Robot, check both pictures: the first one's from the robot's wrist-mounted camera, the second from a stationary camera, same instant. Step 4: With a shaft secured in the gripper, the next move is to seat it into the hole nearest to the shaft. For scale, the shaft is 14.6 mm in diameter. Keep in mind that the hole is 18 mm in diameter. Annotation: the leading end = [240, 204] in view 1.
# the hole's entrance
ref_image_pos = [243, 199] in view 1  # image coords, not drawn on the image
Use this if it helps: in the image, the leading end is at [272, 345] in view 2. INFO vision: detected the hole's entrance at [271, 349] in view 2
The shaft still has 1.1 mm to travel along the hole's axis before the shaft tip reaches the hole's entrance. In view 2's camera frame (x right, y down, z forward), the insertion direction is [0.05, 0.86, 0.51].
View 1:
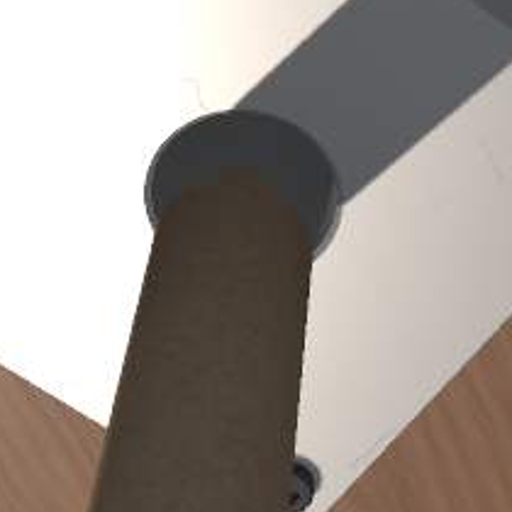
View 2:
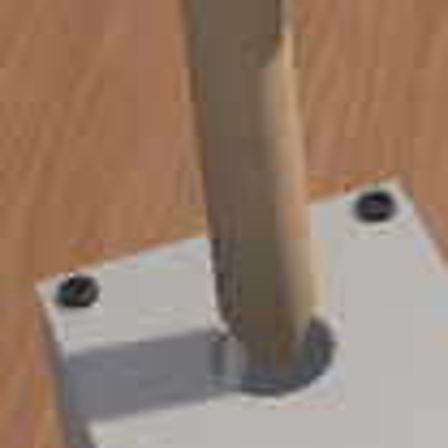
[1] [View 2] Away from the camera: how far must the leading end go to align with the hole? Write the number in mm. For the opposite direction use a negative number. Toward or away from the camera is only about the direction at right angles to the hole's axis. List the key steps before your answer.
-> View 2: leading end at [272, 345], hole at [271, 349]
View 1: leading end at [240, 204], hole at [243, 199]
Let g be the gap along the axis, d the offset away from view 2's camera, and s the offset to the right in view 2
s ≈ 0.1 mm
In view 2 it looks 0.7 mm out along the axis: 0.71 g + 0.7 d = 0.7
In view 1 it looks -0.2 mm across the axis (right is positive): 0.76 d - 0.65 s = -0.2
Solving: g = 1.2 mm, d = -0.2 mm
So: +0.2
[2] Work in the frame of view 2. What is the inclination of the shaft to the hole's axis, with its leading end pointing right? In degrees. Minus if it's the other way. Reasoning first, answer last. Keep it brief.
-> Leading end at [272, 345]
50 mm back along its center line: [243, 88]
If it were straight, that would be at [244, 88]
The difference has a component of 0.7 px left
At about 7.13 px/mm, that's 0.7 / 7.13 = 0.1 mm
Its tail end leans asin(0.1 / 50) = 0° that way
So: 0
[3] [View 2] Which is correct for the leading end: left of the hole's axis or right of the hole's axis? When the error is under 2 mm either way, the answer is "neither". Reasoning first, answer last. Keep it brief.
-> Leading end at [272, 345], hole at [271, 349]
Gap along the axis ≈ 1.1 mm
Pushed straight in, it lands at [272, 350]
Its miss has a component of 0.7 px right
Scale that way ≈ 6.69 px/mm
Offset = 0.7 / 6.69 = 0.1 mm
So: neither
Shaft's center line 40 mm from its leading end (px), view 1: [200, 447]
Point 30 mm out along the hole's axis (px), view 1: [215, 370]
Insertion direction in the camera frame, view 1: [0.00, -0.48, 0.88]
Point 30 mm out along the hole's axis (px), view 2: [255, 199]
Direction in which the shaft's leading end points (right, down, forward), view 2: [0.05, 0.86, 0.51]
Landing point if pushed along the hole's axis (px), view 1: [241, 198]
